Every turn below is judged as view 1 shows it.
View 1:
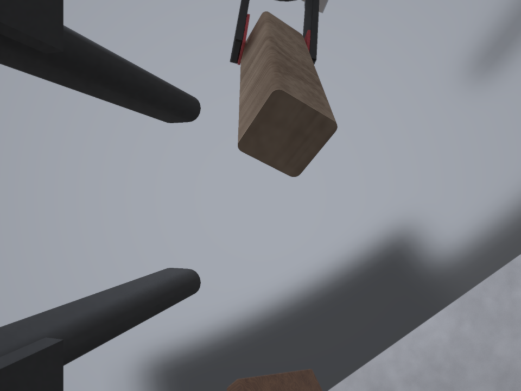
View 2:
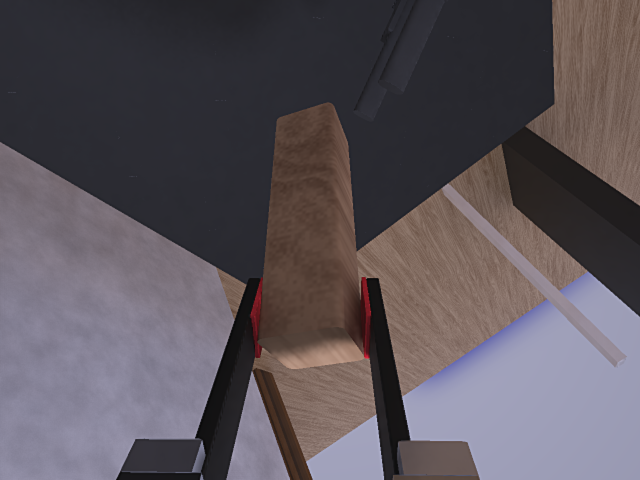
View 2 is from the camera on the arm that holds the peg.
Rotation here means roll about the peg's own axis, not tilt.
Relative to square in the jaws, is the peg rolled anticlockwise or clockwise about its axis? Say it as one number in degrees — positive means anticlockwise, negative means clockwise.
-18

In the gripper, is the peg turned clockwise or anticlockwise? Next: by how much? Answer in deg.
18° clockwise

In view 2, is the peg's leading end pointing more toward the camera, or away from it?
Away
